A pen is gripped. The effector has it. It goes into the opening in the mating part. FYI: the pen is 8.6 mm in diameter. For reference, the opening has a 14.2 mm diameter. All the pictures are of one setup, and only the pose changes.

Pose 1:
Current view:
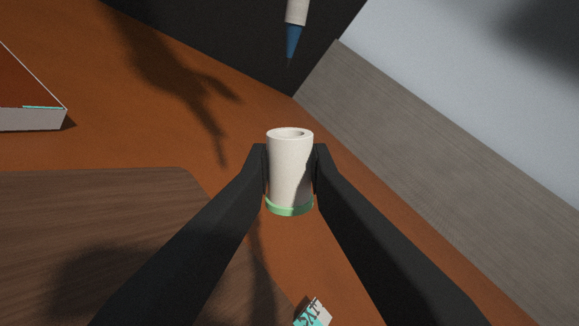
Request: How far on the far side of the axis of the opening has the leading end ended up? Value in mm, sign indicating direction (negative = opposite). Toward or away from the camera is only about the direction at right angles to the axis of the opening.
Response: -2
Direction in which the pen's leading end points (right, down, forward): [-0.18, 0.87, 0.47]

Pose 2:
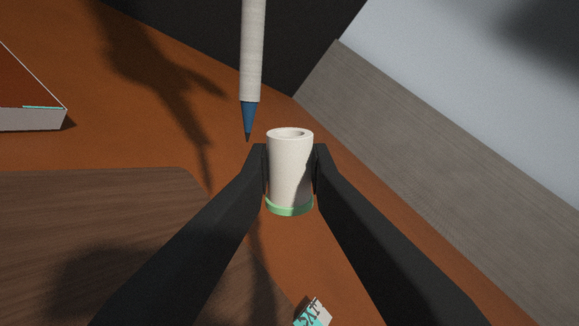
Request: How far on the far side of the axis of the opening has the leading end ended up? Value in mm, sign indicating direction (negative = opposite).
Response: -16
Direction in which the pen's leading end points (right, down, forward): [-0.10, 0.94, 0.32]

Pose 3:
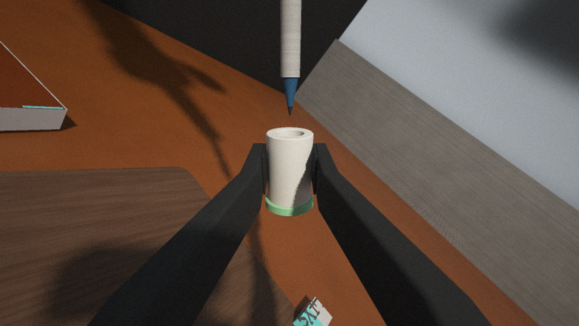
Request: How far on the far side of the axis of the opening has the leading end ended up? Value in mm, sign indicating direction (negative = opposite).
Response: 0
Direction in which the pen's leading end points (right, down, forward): [-0.01, 0.93, 0.36]

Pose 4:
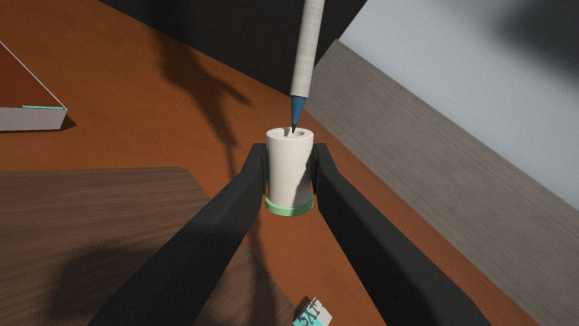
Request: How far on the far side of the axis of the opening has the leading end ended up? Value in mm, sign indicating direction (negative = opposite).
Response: -2
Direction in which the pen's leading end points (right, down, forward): [-0.16, 0.96, 0.21]

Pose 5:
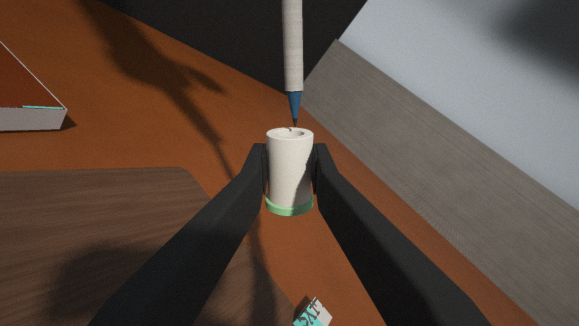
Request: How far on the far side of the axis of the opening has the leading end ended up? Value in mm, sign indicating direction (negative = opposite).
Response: 3
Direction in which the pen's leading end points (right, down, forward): [0.03, 0.93, 0.38]

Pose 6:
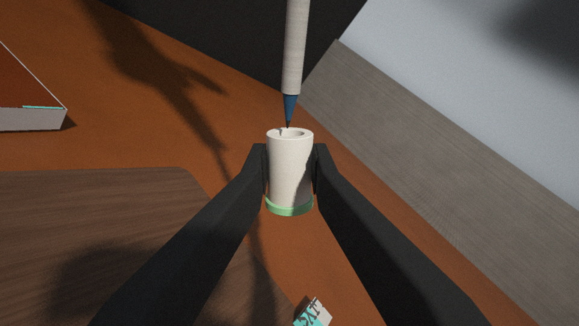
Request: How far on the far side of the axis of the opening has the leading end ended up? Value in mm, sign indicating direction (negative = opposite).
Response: -1
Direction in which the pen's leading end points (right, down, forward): [-0.09, 0.86, 0.51]

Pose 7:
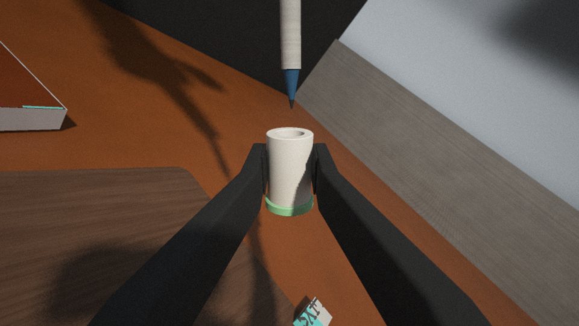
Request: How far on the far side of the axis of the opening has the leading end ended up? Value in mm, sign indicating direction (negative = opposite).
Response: -3
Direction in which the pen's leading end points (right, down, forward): [0.02, 0.94, 0.34]

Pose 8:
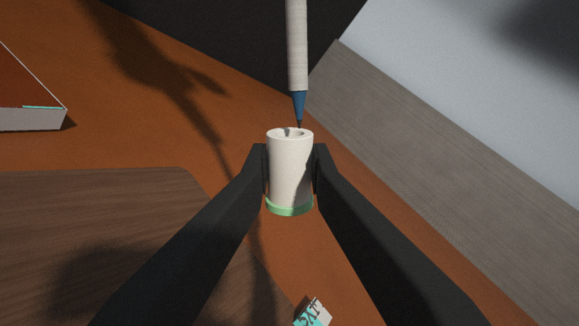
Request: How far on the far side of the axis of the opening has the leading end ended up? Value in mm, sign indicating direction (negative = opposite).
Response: -4
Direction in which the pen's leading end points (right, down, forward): [0.04, 0.94, 0.33]
